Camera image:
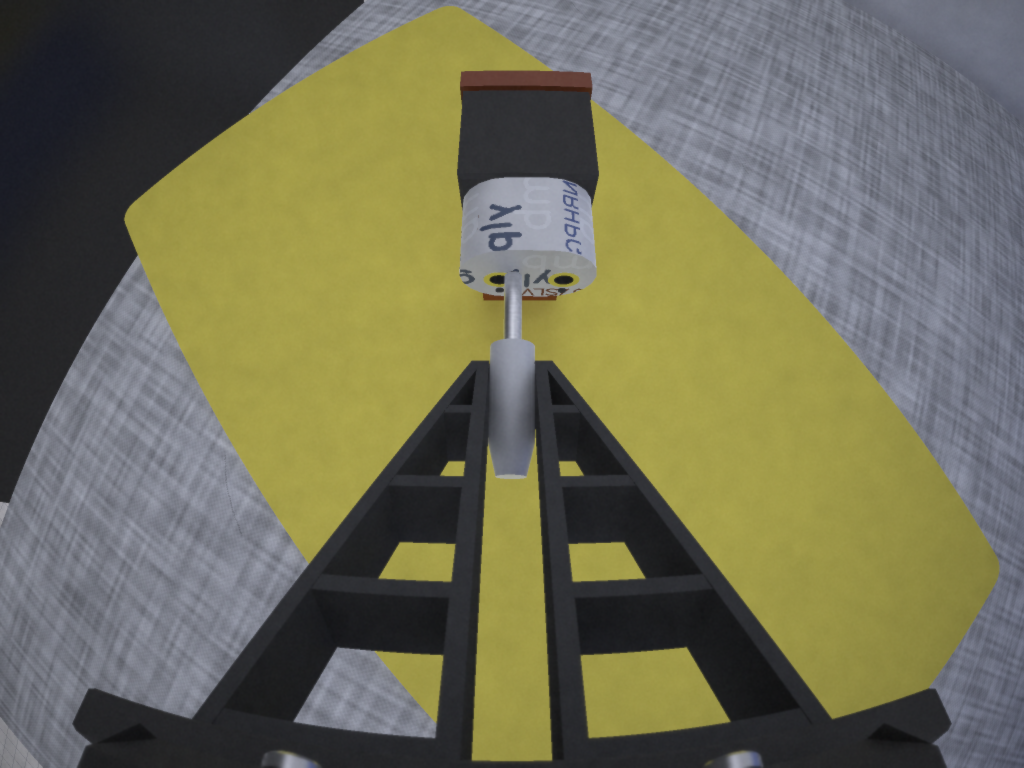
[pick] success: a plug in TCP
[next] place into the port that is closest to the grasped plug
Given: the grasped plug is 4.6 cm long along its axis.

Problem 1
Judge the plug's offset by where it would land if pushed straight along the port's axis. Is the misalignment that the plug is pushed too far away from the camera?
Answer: No
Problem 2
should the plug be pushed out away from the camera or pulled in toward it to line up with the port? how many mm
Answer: pushed out away from the camera, 3.2 mm
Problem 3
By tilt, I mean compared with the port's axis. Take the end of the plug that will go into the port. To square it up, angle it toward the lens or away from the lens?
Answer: Toward the lens
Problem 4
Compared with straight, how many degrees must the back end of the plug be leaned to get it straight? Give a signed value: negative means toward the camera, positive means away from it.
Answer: +2°
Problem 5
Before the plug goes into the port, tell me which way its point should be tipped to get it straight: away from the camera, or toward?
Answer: Toward
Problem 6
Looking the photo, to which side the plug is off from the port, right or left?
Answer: Right
